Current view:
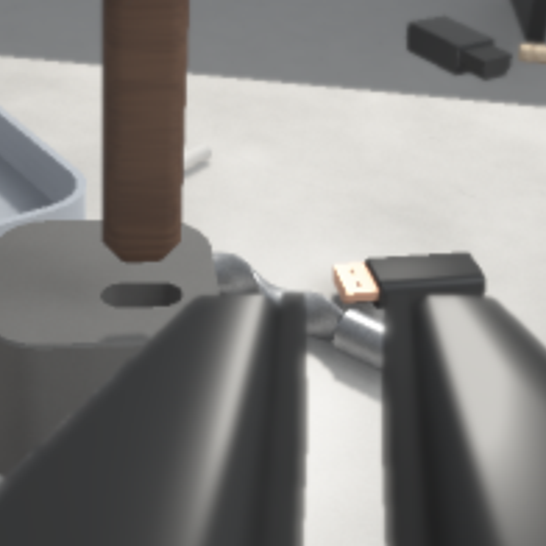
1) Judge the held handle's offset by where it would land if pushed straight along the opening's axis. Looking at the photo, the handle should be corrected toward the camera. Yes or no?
No
